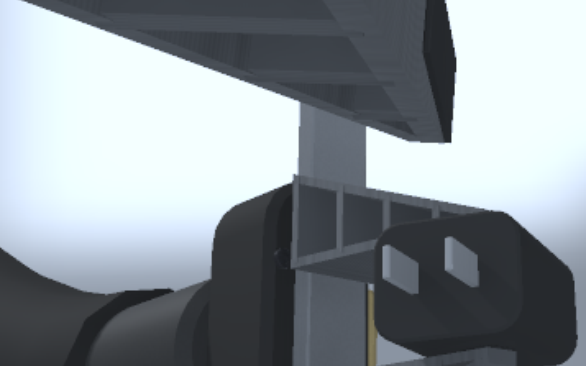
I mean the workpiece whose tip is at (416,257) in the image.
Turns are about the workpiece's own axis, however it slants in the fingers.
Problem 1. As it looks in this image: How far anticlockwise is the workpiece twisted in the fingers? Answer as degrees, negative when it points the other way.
0
